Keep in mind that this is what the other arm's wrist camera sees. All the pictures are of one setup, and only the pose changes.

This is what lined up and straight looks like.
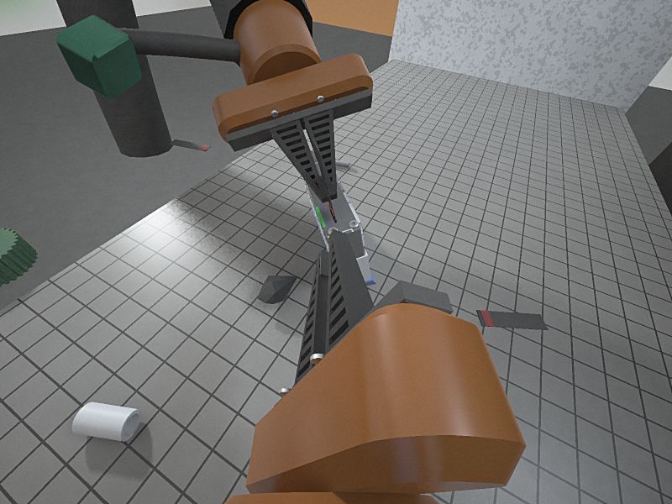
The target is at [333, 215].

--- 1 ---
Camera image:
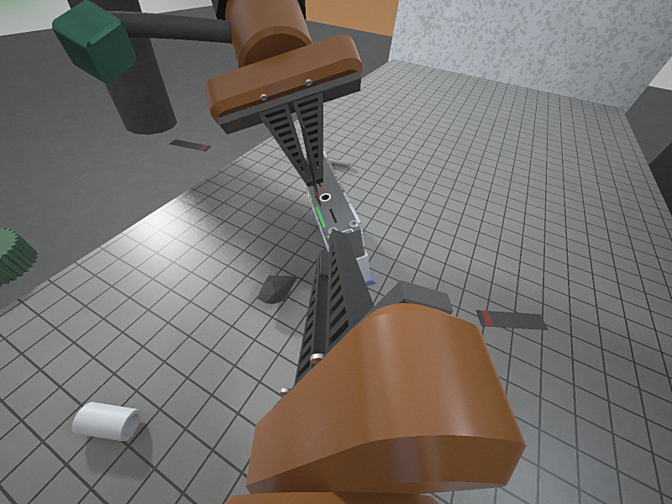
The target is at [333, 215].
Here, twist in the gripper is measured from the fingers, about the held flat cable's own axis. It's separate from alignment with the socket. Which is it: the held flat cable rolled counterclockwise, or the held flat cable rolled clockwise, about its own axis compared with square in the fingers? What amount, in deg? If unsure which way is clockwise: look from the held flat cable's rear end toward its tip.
counterclockwise, 7°
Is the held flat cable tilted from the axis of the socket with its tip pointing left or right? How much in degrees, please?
left, 4°
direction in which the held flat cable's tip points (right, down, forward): [0.14, 0.72, 0.68]

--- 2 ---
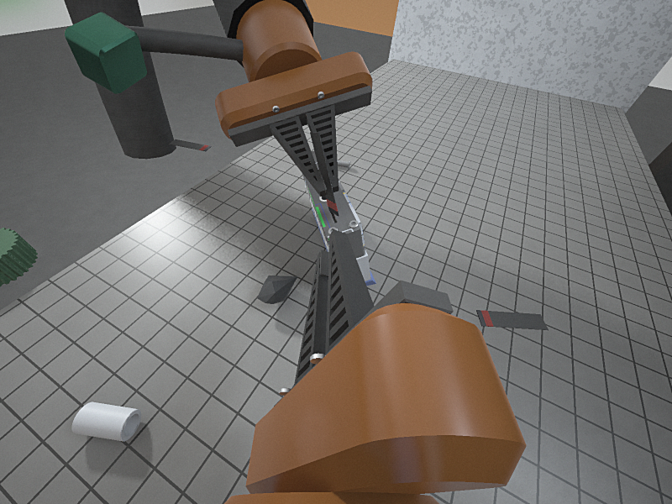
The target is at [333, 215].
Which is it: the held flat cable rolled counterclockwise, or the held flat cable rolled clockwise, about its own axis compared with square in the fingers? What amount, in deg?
counterclockwise, 15°
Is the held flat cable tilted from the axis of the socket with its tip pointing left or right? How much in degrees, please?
0°
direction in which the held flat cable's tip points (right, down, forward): [0.22, 0.83, 0.50]

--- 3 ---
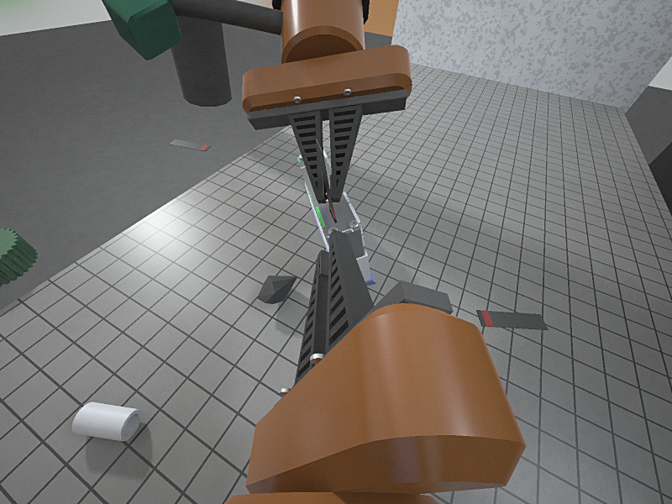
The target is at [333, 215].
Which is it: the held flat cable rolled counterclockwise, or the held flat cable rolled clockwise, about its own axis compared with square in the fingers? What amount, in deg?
counterclockwise, 18°
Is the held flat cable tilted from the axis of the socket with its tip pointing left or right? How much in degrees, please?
left, 2°
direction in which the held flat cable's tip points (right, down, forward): [0.14, 0.58, 0.80]

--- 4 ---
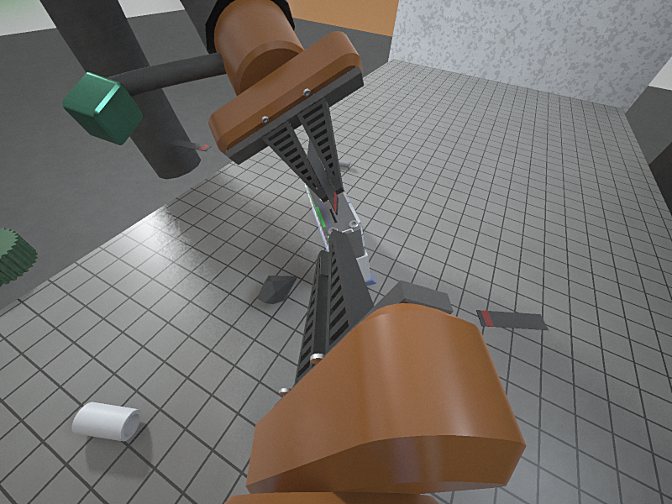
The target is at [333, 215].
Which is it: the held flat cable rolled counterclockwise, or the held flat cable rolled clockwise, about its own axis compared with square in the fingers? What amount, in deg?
clockwise, 23°
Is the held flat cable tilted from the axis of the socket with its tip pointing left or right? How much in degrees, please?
right, 9°
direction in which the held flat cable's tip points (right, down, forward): [0.30, 0.44, 0.85]

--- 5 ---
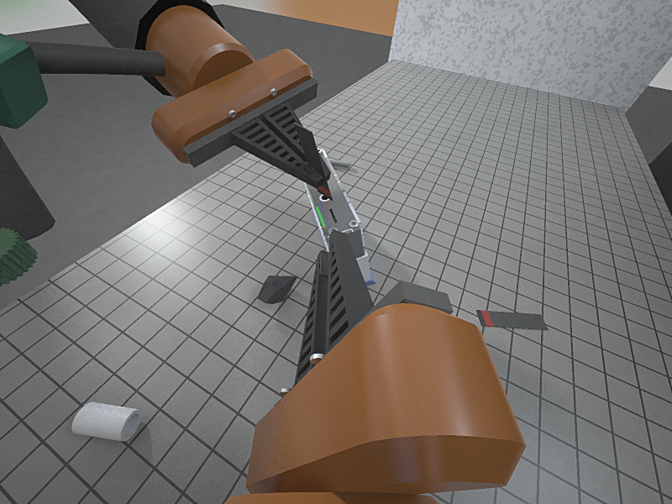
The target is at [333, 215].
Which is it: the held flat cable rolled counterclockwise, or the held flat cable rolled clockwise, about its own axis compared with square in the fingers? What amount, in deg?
0°
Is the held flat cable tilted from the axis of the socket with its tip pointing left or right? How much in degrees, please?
right, 3°
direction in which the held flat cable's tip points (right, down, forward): [0.20, 0.49, 0.85]

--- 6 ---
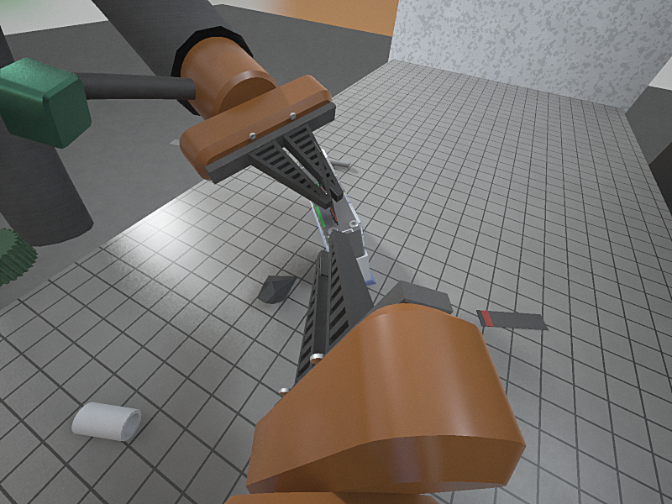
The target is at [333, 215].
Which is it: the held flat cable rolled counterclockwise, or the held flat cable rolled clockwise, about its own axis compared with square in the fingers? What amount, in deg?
clockwise, 22°
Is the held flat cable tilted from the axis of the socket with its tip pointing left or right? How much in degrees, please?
0°
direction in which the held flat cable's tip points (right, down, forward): [0.19, 0.67, 0.72]

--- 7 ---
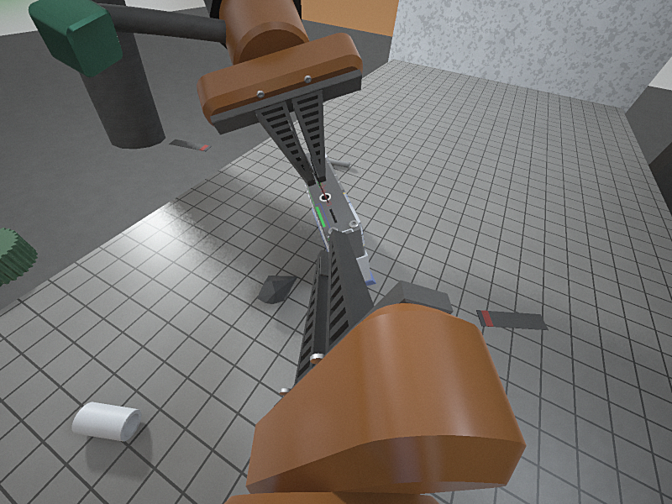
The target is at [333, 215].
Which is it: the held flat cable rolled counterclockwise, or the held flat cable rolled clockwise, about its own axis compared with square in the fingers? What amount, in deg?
0°
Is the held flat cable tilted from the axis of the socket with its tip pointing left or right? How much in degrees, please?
right, 10°
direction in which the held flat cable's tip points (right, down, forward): [0.34, 0.56, 0.76]
